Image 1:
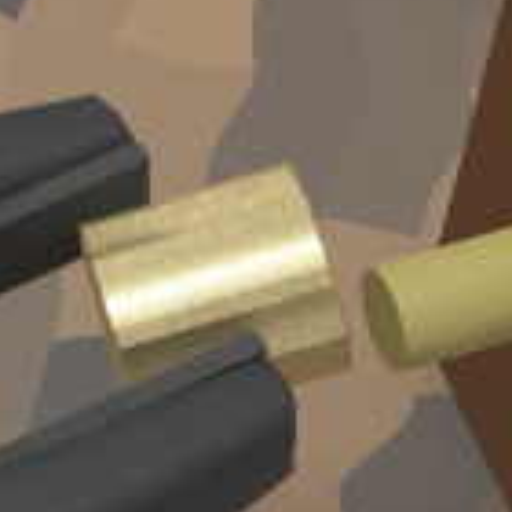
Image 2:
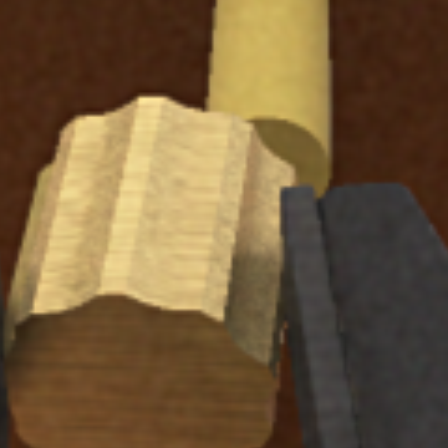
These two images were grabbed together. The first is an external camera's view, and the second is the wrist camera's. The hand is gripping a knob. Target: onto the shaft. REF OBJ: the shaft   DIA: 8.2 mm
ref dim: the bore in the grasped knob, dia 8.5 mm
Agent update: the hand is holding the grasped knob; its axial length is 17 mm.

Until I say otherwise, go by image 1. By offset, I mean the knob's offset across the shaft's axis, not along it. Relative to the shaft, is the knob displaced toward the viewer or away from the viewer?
Away from the viewer

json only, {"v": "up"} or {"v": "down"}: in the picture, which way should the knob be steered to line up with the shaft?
{"v": "down"}

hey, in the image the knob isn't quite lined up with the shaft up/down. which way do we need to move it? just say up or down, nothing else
down

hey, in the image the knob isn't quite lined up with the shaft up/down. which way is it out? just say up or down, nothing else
up

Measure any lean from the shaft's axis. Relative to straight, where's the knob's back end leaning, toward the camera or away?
It's leaning away from the camera.

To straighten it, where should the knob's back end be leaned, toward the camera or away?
It should be leaned toward the camera.
